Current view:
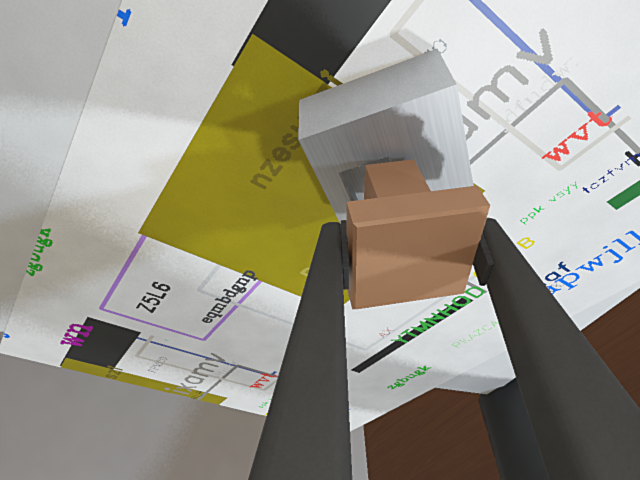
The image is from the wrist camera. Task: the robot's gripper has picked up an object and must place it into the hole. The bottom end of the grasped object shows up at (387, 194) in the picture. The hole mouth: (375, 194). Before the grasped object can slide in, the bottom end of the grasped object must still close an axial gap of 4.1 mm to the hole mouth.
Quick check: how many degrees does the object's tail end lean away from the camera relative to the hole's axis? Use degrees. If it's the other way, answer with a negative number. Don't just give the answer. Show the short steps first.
If it were straight, the object would be seen about 41° from end-on
It's seen about 41° from end-on
Its tail end leans 41 - 41 = 0°
So: 0
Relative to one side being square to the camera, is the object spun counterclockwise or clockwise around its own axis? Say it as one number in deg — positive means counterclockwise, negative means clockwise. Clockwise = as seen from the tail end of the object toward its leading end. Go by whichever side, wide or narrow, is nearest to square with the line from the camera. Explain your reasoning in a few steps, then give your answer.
Across its leading end, its midline runs from (364, 197) to (409, 191)
Square to the camera, that would run from (365, 203) to (409, 185)
So it's rolled about 21° clockwise
So: -21
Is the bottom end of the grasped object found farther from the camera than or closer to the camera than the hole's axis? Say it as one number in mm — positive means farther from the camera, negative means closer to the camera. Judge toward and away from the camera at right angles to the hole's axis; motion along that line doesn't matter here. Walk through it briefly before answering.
Leading end at (387, 194), hole at (375, 194)
Gap along the axis ≈ 4.1 mm
Pushed straight in, it lands at (385, 187)
Its miss has a component of 5.1 px closer to the camera
Scale that way ≈ 1.91 px/mm
Offset = 5.1 / 1.91 = 2.7 mm
So: -2.7
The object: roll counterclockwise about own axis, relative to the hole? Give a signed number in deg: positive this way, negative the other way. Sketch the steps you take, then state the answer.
Across its leading end, its midline runs from (364, 197) to (409, 191)
Matched to the hole, that would run from (365, 202) to (409, 185)
So it's rolled about 19° clockwise
So: -19
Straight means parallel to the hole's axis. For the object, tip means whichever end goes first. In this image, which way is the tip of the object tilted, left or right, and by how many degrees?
Left, 7 degrees
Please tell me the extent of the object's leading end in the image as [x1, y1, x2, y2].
[363, 159, 413, 225]
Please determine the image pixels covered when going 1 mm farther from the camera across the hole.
1.9
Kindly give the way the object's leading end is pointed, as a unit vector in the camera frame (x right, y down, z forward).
[-0.15, -0.68, 0.72]
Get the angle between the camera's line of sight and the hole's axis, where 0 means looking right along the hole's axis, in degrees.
41°
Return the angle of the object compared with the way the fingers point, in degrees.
9°
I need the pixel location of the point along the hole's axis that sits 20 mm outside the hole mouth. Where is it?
(382, 230)
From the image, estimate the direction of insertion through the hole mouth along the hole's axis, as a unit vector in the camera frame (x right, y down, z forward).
[-0.03, -0.71, 0.70]
